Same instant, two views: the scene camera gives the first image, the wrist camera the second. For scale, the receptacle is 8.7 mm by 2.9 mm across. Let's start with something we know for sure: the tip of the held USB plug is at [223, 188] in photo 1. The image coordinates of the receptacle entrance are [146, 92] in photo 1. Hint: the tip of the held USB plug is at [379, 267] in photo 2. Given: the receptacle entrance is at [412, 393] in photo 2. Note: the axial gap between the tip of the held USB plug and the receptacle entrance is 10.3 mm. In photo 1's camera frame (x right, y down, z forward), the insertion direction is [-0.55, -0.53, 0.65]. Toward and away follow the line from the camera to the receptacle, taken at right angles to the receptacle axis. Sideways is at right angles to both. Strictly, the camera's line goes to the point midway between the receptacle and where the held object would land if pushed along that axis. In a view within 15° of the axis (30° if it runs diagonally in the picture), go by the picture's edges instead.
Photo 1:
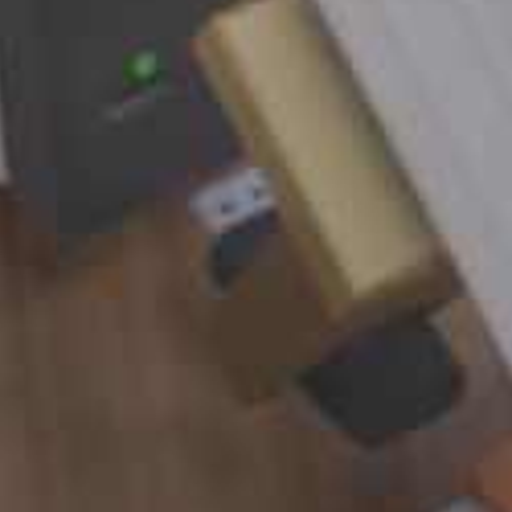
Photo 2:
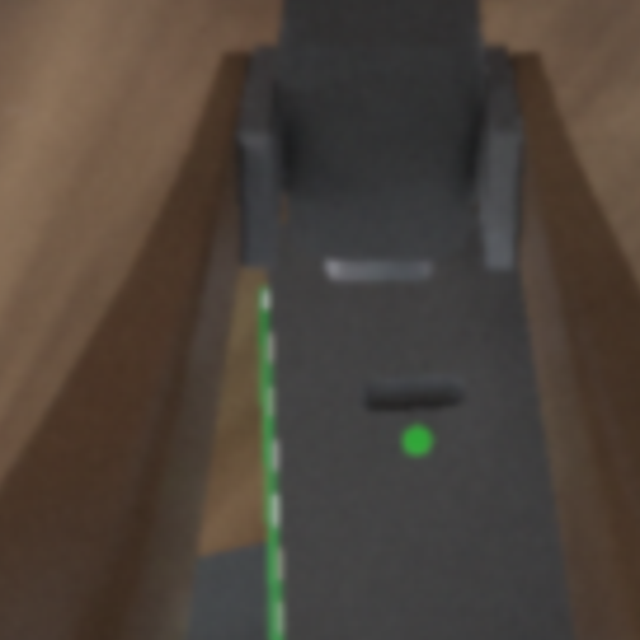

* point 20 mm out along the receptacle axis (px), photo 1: [257, 222]
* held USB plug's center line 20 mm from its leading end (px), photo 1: [337, 321]
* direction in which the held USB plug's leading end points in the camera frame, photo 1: [-0.55, -0.53, 0.65]
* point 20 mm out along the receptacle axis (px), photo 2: [416, 266]
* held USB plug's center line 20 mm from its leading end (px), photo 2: [380, 118]
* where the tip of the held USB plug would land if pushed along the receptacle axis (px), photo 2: [379, 331]
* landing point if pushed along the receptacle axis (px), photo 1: [167, 122]
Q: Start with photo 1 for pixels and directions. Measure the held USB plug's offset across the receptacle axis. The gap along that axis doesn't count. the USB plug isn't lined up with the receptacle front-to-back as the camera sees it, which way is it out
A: back, away from the camera
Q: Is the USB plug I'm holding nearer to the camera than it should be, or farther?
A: It's farther than it should be.
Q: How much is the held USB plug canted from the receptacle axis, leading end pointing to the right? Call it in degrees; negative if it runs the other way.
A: 0
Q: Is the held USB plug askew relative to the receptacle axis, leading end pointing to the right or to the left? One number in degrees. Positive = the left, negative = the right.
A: 0
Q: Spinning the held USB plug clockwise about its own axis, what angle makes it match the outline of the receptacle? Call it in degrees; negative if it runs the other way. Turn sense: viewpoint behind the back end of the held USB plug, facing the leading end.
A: -4
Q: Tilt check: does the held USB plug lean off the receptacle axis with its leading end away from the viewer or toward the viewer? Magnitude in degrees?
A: 0°
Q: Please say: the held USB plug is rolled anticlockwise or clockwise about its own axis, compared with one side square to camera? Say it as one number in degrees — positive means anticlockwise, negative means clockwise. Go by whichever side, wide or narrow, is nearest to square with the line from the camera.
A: -27
